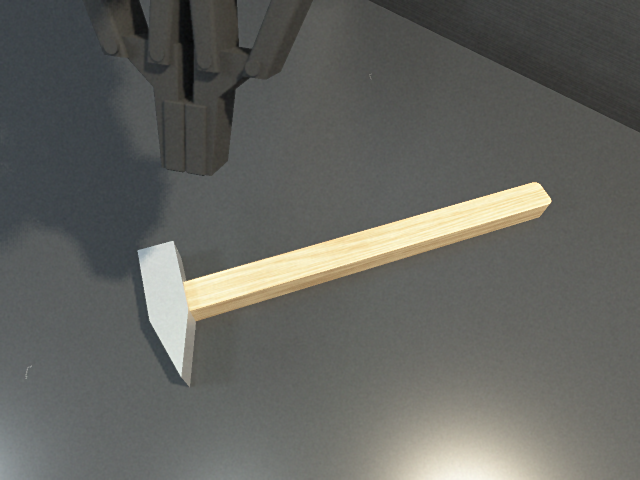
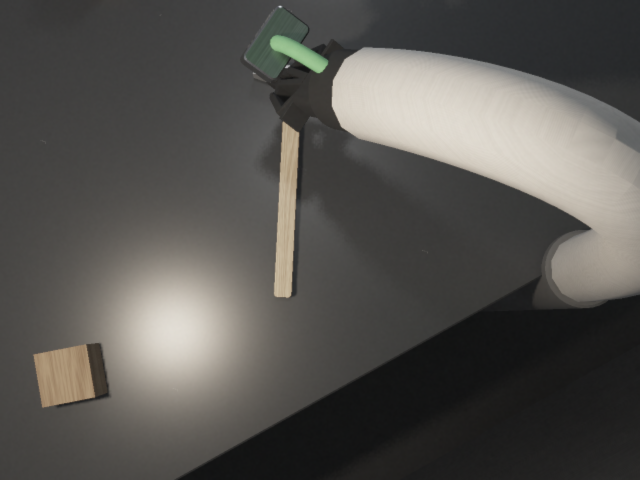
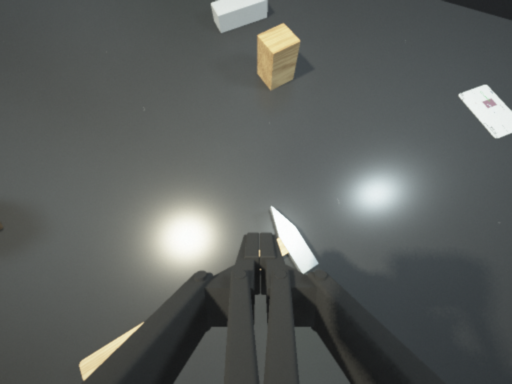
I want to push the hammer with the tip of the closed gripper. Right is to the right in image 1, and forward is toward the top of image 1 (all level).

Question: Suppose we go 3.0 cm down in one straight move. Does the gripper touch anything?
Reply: No
